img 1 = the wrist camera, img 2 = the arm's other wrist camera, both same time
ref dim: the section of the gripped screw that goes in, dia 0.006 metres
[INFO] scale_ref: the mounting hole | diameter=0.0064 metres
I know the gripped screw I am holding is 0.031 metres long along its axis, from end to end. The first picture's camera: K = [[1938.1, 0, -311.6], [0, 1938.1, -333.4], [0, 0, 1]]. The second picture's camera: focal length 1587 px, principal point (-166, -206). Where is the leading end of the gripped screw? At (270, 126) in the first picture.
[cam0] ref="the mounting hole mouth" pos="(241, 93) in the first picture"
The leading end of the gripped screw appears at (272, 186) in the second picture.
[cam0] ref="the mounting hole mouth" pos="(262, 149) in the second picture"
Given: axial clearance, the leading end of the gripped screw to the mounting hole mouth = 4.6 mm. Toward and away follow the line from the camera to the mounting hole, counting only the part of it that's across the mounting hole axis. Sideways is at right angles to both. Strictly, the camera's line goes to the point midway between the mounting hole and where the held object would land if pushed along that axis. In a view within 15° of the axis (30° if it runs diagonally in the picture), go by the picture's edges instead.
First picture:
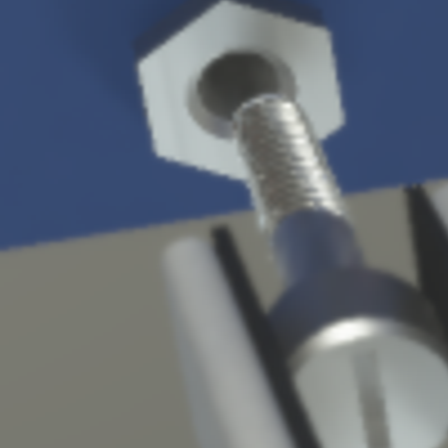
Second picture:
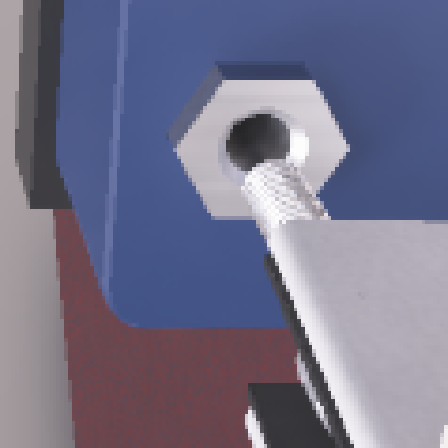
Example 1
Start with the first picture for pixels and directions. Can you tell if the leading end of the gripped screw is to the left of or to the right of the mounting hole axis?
right

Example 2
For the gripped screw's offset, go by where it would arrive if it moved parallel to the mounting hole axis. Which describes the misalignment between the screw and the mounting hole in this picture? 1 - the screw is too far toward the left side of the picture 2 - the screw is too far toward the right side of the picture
2
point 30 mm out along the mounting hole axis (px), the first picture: (329, 344)
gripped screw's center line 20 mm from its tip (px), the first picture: (331, 292)
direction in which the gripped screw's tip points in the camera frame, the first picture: [0.08, -0.33, 0.94]
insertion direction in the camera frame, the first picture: [0.08, -0.33, 0.94]
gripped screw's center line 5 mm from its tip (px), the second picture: (289, 215)
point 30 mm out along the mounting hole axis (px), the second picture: (375, 339)
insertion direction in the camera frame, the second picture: [-0.04, -0.28, 0.96]
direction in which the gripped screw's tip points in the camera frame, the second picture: [-0.04, -0.28, 0.96]
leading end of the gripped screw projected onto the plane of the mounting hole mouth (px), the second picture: (258, 161)
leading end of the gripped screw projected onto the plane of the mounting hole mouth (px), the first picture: (258, 94)
